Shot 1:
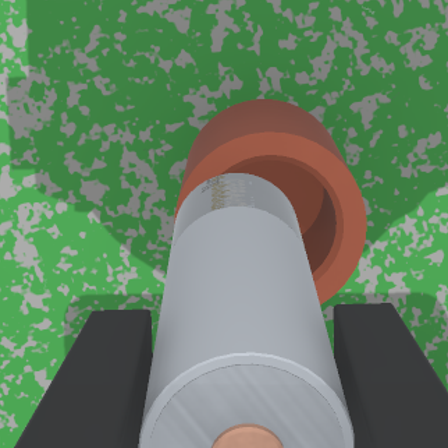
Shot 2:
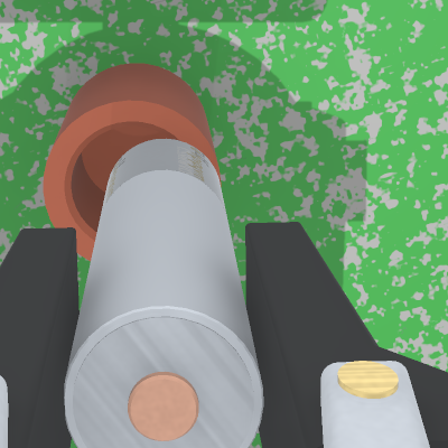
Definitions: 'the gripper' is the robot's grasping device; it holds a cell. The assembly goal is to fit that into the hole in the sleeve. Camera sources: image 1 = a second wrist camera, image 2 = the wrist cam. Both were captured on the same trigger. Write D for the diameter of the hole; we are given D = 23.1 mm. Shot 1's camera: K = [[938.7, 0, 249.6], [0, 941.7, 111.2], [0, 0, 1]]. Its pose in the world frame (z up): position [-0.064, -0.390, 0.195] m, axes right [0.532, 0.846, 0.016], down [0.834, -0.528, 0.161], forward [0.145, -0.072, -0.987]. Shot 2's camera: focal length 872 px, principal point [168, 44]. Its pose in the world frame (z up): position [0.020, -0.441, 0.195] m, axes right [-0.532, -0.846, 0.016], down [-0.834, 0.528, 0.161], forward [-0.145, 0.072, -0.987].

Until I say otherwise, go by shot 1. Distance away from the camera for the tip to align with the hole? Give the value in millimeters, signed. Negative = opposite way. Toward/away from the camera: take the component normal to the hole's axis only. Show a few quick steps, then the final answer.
Shot 1: tip at [236, 232], hole at [270, 226]
Shot 2: tip at [163, 193], hole at [132, 187]
Let g be the gap along the axis, d the offset away from shot 1's camera, and s the offset to the right in shot 1
s ≈ -5.9 mm
In shot 1 it looks 0.2 mm out along the axis: 0.28 g + 0.96 d + 0.06 s = 0.2
In shot 2 it looks 0.8 mm out along the axis: 0.32 g - 0.94 d + 0.14 s = 0.8
Solving: g = 3.6 mm, d = -0.5 mm
So: 0.5
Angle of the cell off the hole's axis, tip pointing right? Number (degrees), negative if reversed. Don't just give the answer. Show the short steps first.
Tip at [236, 232]
50 mm back along its center line: [242, 364]
If it were straight, that would be at [237, 356]
The difference has a component of 4.8 px right
At about 8.57 px/mm, that's 4.8 / 8.57 = 0.6 mm
Its tail end leans asin(0.6 / 50) = 1° that way, so its tip points left
So: -1
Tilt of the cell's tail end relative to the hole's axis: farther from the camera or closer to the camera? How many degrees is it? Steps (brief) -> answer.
If it were straight, the cell would be seen about 17° from end-on
It's seen about 18° from end-on
Its tail end leans 18 - 17 = 1° farther from the camera, so its tip points closer to the camera
So: 1° farther
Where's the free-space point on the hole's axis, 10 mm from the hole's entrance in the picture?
[272, 244]
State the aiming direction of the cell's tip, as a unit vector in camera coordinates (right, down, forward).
[-0.03, -0.18, 0.98]
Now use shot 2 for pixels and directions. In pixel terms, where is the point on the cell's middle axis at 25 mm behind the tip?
[163, 243]
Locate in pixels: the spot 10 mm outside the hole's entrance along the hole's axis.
[130, 205]
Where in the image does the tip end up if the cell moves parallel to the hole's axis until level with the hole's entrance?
[163, 187]
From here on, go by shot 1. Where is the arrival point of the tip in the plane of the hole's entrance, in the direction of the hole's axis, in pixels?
[236, 226]
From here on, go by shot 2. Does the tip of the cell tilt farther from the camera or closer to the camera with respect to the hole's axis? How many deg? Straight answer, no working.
1° farther
